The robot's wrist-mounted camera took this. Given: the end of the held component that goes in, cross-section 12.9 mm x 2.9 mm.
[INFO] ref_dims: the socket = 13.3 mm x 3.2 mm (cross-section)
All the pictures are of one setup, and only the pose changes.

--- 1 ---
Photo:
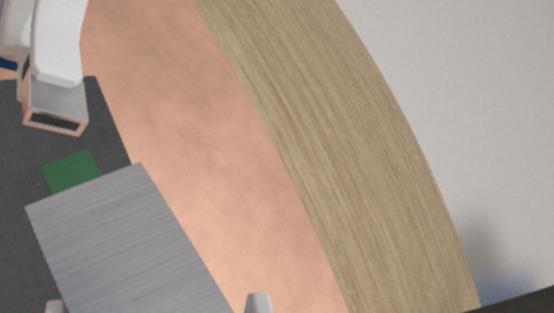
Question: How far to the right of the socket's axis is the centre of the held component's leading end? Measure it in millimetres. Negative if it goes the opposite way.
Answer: 2

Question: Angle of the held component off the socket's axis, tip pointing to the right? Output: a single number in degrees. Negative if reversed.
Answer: -16.3

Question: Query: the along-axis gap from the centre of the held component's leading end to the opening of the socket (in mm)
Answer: 9 mm

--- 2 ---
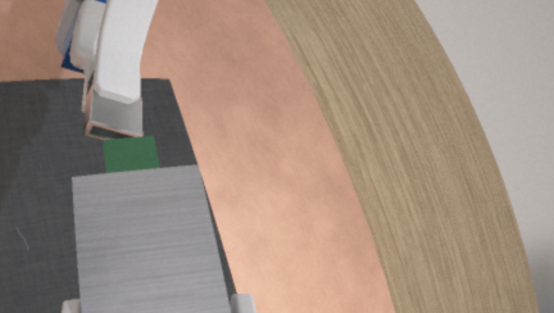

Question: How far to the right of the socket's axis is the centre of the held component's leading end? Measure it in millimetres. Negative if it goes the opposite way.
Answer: 4

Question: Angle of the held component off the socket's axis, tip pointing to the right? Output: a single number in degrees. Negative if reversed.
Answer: -6.6

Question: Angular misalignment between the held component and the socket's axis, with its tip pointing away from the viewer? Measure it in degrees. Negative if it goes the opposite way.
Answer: -2.5

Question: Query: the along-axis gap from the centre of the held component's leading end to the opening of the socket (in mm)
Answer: 12 mm

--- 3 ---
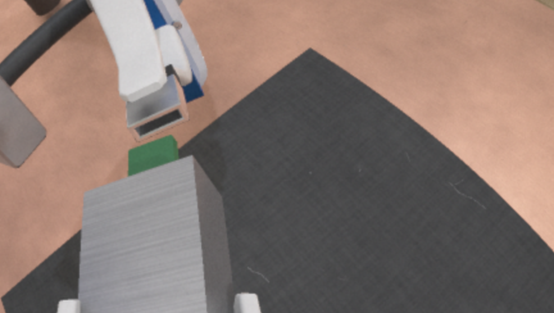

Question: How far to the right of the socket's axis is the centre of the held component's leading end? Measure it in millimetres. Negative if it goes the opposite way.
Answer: -2

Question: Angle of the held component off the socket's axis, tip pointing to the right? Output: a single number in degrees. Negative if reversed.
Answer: 3.6

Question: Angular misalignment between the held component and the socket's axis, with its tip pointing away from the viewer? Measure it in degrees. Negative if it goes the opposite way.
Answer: -11.4

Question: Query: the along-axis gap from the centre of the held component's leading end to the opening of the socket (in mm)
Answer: 9 mm

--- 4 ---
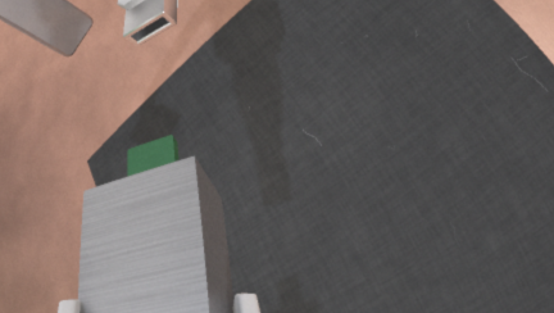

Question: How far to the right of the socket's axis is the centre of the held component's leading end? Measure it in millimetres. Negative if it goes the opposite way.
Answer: 2

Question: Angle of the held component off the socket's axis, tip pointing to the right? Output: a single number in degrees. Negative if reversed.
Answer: -3.1

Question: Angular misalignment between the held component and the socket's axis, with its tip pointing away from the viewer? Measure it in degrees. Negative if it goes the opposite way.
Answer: 9.6

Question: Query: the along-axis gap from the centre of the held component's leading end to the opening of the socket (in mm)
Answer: 40 mm

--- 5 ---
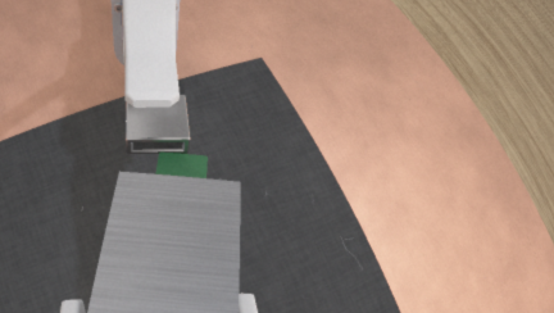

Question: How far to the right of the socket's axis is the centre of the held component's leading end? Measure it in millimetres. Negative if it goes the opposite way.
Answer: 7

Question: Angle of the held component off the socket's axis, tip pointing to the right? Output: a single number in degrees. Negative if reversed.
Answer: 8.3

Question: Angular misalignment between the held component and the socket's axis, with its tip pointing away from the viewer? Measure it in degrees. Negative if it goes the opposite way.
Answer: 6.9

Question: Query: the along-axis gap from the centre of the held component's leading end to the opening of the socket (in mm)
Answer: 1 mm

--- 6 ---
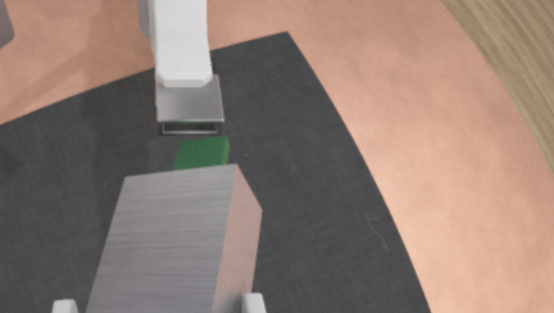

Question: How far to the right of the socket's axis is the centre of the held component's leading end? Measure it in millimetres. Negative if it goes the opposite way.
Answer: 3

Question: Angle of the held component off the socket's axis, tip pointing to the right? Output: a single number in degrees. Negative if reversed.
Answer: 12.8

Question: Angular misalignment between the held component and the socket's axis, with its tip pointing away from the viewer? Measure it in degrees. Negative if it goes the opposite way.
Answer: 2.3

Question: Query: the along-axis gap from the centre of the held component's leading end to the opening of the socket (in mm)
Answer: 3 mm

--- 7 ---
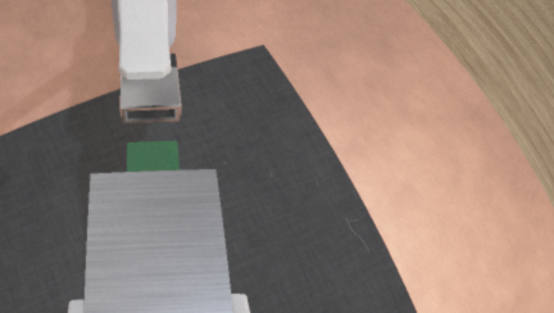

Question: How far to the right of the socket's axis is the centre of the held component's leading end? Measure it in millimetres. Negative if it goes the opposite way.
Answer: 0

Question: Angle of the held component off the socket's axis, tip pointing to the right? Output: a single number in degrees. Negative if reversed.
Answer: 0.0

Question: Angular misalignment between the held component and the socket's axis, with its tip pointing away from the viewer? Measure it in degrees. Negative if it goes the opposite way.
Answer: 0.0

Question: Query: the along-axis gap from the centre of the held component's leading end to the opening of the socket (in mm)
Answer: 11 mm

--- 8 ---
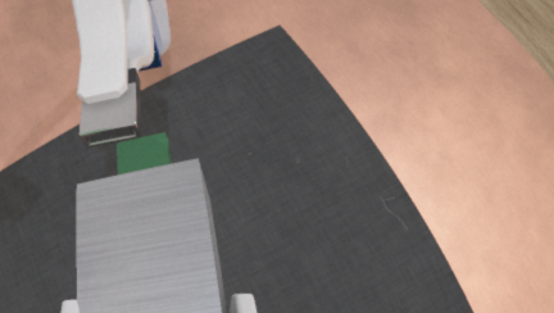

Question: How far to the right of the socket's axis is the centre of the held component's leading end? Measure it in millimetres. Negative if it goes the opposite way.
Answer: 8

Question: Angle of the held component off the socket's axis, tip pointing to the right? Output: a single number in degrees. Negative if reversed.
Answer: -2.6

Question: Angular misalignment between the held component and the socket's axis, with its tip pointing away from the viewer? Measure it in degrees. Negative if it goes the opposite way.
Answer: -1.2

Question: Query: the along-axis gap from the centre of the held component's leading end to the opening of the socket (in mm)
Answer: 8 mm
